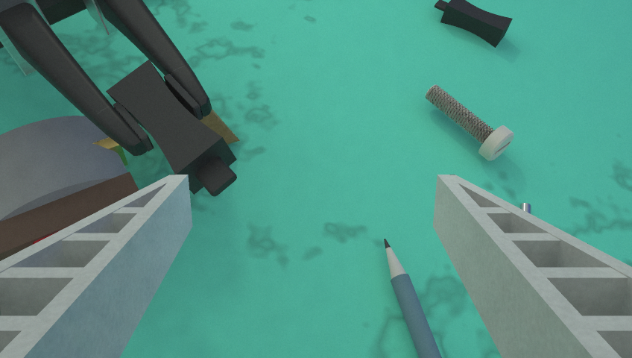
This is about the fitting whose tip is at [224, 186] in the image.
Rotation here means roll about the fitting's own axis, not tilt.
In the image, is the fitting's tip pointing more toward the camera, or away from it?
toward
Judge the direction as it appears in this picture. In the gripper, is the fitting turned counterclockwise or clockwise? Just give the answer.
counterclockwise
